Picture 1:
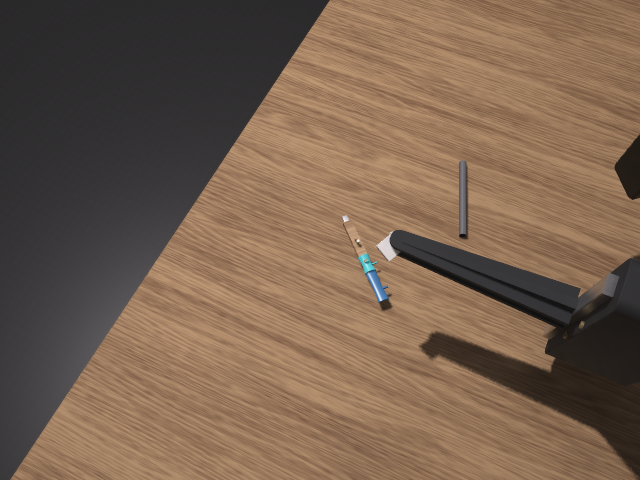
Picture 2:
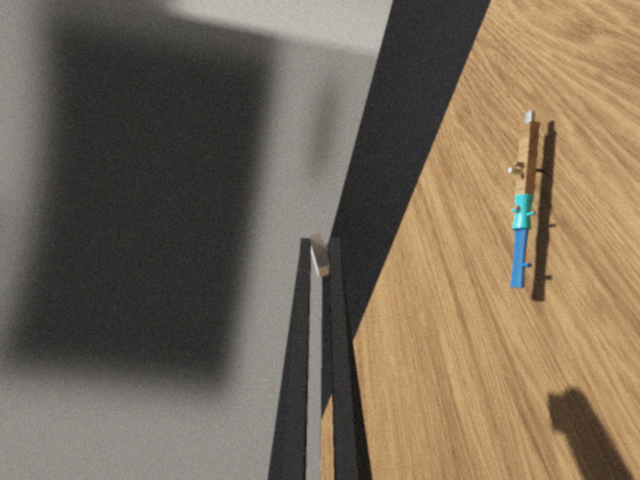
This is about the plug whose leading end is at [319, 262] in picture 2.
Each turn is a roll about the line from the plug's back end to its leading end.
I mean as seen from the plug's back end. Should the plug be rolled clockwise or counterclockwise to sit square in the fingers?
Clockwise

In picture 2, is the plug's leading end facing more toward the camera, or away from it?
Away

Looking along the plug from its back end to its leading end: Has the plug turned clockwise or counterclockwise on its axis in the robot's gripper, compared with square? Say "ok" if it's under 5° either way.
Counterclockwise
